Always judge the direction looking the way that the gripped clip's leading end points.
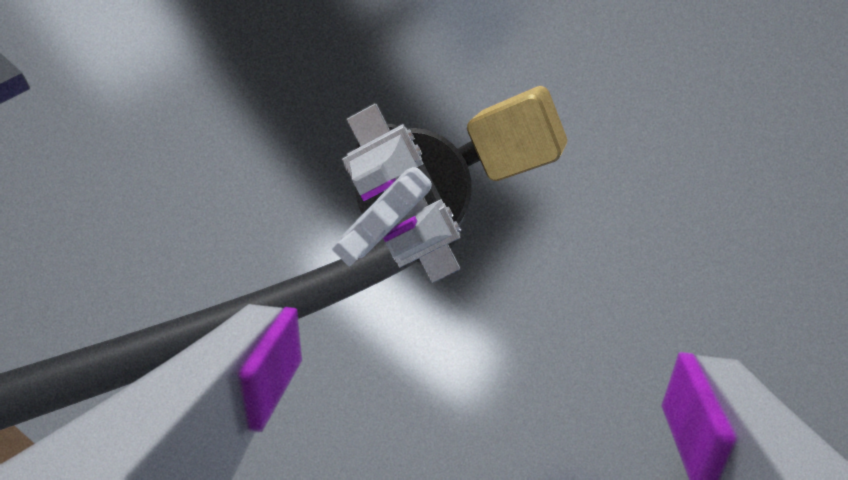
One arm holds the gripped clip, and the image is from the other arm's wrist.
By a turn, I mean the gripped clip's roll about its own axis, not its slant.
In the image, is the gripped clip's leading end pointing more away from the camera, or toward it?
toward
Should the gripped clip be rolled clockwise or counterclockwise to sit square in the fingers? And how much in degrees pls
counterclockwise, 18 degrees
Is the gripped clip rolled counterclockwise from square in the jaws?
no
